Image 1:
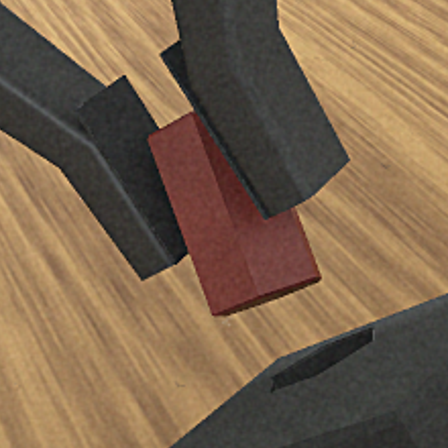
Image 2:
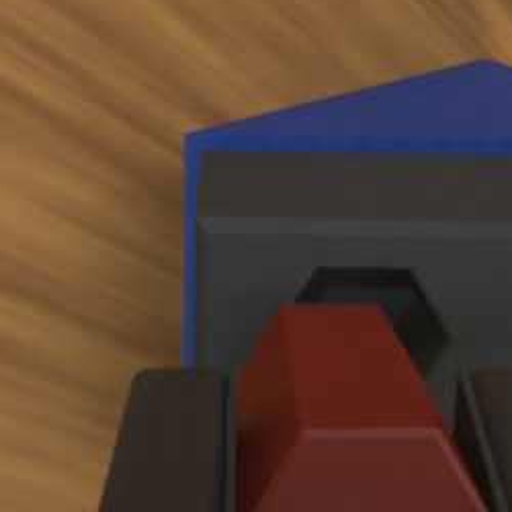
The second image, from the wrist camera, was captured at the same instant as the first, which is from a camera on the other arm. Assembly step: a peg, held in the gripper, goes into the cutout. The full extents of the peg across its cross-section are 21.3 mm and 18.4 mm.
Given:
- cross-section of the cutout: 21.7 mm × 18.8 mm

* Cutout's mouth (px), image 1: (320, 359)
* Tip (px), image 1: (268, 299)
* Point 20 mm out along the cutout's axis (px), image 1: (262, 257)
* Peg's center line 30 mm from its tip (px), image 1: (208, 137)
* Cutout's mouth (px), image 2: (360, 339)
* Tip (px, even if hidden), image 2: (328, 386)
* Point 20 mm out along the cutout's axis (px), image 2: (380, 446)
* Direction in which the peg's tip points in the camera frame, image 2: [-0.02, -0.03, 1.00]
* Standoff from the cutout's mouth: 12.7 mm
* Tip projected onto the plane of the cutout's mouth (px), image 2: (320, 324)
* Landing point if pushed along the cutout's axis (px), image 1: (304, 363)

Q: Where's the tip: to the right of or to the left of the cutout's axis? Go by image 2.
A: Left

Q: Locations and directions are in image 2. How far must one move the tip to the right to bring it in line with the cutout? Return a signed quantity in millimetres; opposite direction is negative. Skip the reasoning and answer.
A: +4.4

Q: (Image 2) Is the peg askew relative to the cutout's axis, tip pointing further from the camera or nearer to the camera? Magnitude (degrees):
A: Further, 13°

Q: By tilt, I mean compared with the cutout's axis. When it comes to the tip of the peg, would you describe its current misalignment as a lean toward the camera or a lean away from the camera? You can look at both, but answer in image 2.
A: Away

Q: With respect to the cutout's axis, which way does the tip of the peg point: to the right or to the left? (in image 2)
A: Left

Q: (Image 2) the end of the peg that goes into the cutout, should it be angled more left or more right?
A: right

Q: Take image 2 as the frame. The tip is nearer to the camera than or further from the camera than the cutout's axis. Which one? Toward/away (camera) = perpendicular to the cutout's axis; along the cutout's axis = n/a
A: Nearer

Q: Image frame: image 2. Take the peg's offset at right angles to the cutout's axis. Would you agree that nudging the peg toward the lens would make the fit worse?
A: Yes

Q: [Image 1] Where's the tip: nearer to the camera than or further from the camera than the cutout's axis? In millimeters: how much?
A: Further, 4.6 mm
